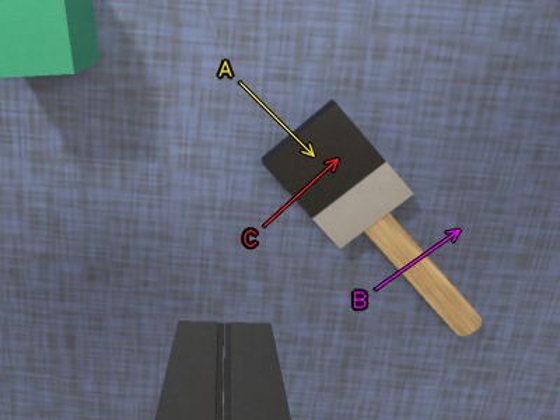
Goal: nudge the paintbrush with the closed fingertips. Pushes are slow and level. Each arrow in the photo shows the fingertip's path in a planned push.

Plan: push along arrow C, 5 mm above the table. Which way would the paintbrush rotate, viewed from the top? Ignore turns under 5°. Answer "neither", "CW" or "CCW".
CW
